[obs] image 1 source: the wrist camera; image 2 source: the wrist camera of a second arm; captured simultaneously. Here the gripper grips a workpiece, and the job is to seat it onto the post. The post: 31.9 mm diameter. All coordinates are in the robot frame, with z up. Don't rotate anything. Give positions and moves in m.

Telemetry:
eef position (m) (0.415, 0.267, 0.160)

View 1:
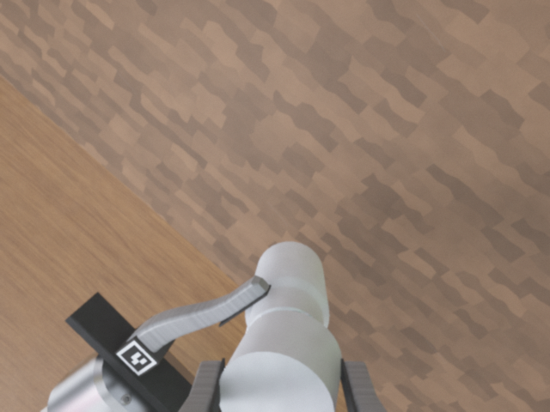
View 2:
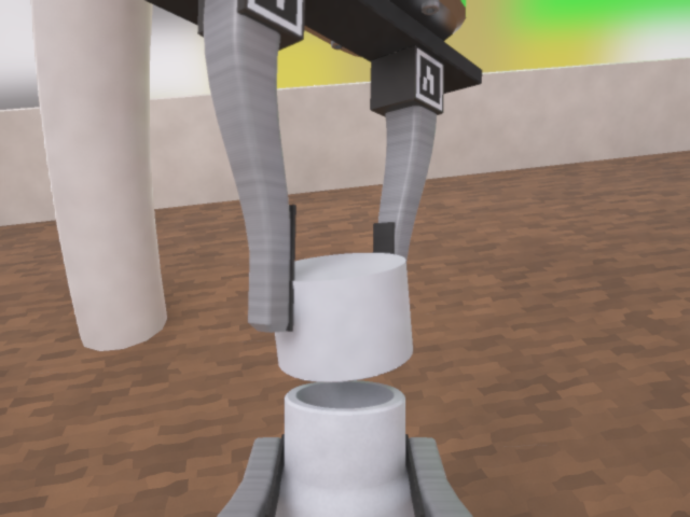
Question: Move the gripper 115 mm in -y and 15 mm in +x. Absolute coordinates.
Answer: (0.430, 0.152, 0.160)
